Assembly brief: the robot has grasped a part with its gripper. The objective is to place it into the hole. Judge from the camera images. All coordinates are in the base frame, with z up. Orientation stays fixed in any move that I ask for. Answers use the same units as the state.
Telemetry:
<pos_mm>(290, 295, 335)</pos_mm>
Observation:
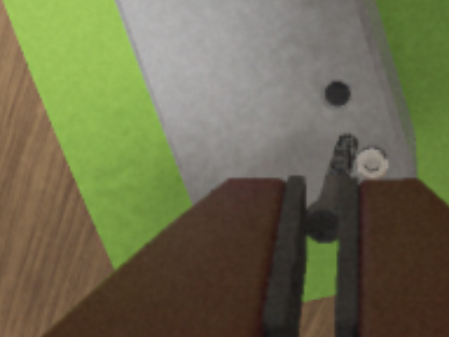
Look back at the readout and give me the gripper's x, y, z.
(290, 295, 335)
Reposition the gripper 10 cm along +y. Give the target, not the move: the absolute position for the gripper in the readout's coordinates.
(290, 395, 335)
